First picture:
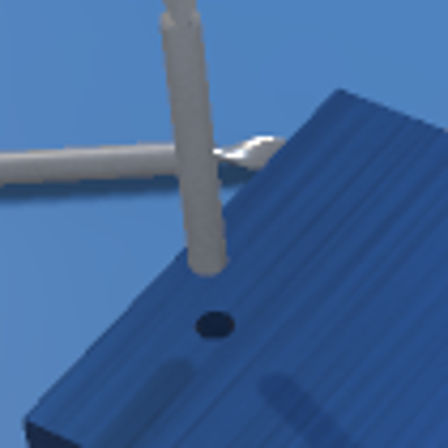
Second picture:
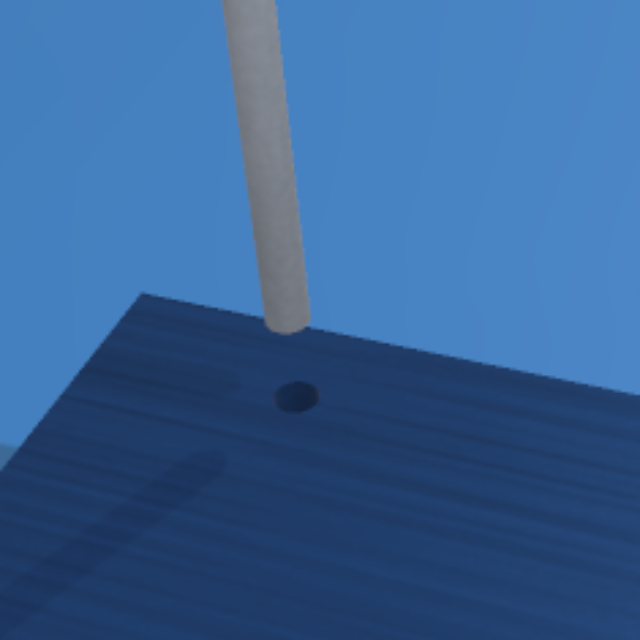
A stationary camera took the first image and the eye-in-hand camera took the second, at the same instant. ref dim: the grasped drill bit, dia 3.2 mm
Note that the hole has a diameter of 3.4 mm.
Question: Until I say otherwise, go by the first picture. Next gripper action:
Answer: It's lined up and straight, so slide it straight in.
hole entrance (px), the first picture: (214, 325)
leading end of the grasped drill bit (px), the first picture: (208, 264)
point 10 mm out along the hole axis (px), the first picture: (204, 240)
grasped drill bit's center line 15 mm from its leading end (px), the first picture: (192, 129)
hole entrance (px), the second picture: (296, 397)
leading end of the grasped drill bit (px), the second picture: (288, 322)
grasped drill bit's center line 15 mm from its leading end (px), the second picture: (266, 143)
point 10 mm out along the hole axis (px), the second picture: (282, 289)
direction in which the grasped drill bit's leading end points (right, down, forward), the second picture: [0.06, 0.77, 0.64]
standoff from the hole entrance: 7 mm
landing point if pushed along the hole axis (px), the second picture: (297, 397)
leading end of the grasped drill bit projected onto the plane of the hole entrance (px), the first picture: (215, 324)
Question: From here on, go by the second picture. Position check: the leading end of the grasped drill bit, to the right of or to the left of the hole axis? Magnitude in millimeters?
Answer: 0 mm
